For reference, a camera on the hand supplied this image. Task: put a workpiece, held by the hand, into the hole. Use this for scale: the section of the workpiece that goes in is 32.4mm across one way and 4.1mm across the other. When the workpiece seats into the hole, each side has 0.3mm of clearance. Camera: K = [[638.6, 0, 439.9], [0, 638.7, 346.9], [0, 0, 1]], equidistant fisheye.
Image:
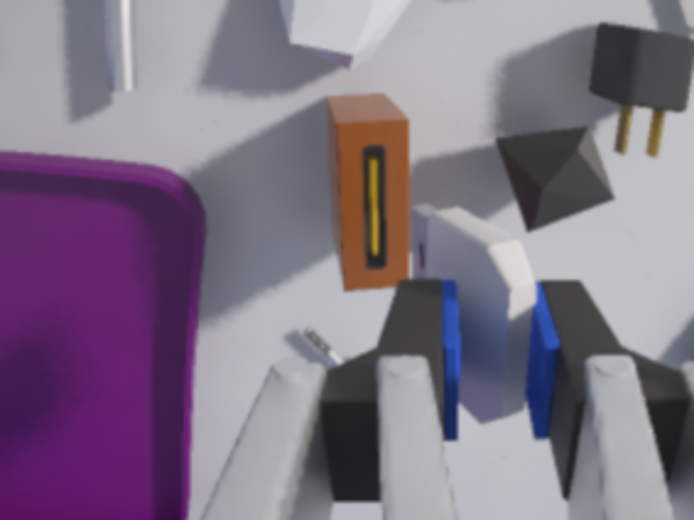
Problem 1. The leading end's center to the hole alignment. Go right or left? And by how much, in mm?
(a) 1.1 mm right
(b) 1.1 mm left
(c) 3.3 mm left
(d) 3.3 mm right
c

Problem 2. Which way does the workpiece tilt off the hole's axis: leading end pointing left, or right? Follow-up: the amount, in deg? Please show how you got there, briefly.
Leading end at (419, 277)
30 mm back along its center line: (500, 340)
If it were straight, that would be at (452, 349)
The difference has a component of 48.3 px right
At about 5.73 px/mm, that's 48.3 / 5.73 = 8.4 mm
Its rear end leans asin(8.4 / 30) = 16° that way, so its leading end points left
So: Left, 16 degrees

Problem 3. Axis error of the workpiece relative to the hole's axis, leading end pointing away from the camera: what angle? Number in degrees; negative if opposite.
-6

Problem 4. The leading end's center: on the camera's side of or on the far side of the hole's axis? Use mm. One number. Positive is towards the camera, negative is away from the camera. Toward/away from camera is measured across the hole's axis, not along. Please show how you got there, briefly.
Leading end at (419, 277), hole at (375, 209)
Gap along the axis ≈ 36.7 mm
Pushed straight in, it lands at (393, 220)
Its miss has a component of 17.4 px away from the camera
Scale that way ≈ 3.56 px/mm
Offset = 17.4 / 3.56 = 4.9 mm
So: -4.9

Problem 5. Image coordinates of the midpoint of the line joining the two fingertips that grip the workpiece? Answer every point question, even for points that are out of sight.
(489, 324)

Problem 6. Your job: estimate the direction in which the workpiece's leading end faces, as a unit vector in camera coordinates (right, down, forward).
[-0.50, -0.45, 0.74]

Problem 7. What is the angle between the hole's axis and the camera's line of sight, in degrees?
20 degrees
